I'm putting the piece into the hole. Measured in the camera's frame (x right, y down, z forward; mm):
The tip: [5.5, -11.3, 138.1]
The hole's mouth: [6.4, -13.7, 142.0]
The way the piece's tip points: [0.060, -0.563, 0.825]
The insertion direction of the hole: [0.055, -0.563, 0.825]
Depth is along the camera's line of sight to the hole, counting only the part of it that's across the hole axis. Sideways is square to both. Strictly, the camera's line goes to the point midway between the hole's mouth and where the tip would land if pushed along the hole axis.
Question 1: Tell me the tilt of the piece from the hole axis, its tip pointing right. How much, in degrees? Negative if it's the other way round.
0
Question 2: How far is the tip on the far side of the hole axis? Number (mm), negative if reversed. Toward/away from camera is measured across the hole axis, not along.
-0.3
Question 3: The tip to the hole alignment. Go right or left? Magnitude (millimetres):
0.6 mm right
